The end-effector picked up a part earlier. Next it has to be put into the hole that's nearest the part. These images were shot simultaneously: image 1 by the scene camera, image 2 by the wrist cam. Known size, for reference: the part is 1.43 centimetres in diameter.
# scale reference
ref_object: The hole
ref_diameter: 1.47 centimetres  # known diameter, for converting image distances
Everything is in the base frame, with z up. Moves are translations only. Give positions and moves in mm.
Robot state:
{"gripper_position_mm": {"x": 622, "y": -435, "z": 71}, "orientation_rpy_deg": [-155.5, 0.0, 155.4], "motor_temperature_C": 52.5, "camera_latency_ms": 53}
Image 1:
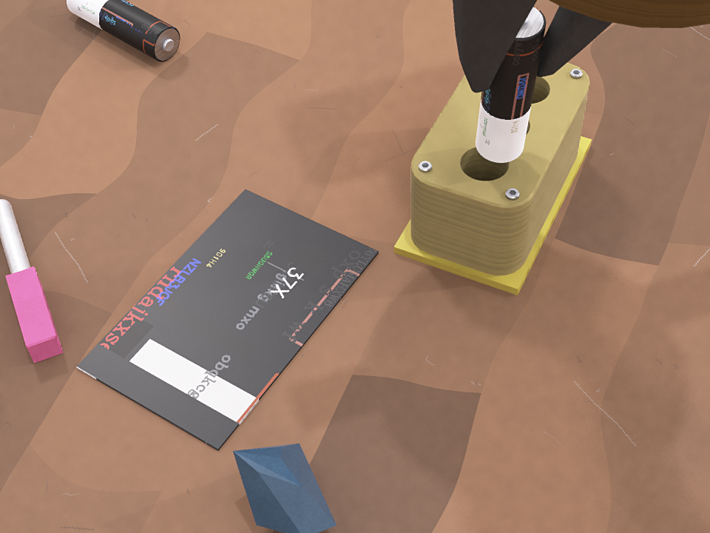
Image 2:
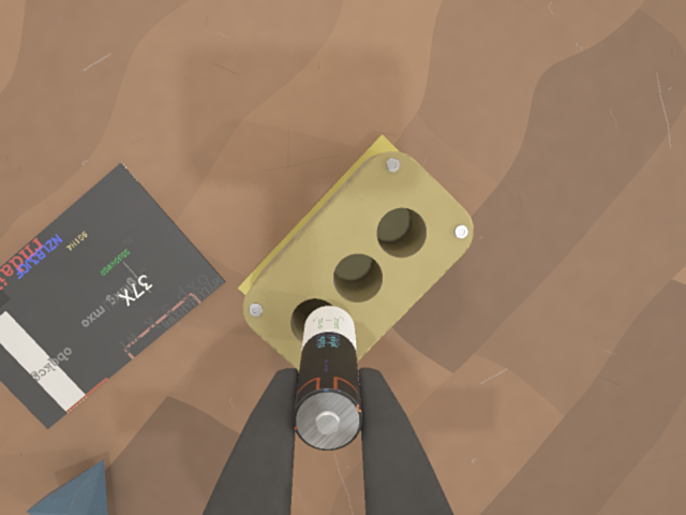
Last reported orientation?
[-155.5, 0.0, 155.4]
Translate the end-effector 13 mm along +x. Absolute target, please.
{"x": 635, "y": -435, "z": 71}
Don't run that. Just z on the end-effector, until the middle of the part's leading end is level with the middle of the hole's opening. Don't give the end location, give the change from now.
{"x": 0, "y": 0, "z": -7}
